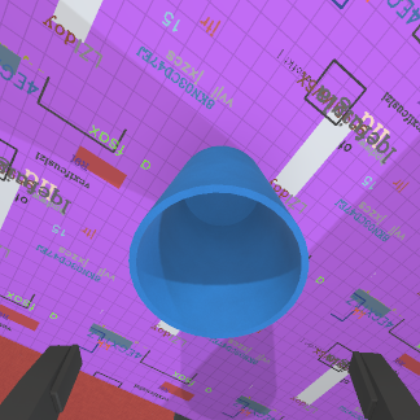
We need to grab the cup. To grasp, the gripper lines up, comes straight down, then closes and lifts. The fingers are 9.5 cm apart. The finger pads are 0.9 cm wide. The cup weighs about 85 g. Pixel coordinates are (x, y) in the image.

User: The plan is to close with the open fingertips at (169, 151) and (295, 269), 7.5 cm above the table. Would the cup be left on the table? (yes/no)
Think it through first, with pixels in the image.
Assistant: Way in: clear.
The fingers overlap it by 3.3 cm from their tips.
Width at the pads: 7.8 cm
Once gripped, the pads press on it about 10° from head-on.
Weight: about 85 g
Center of mass: (220, 220), 1.7 cm horizontally from the middle of where it's gripped
The pads can hold that.
Answer: no
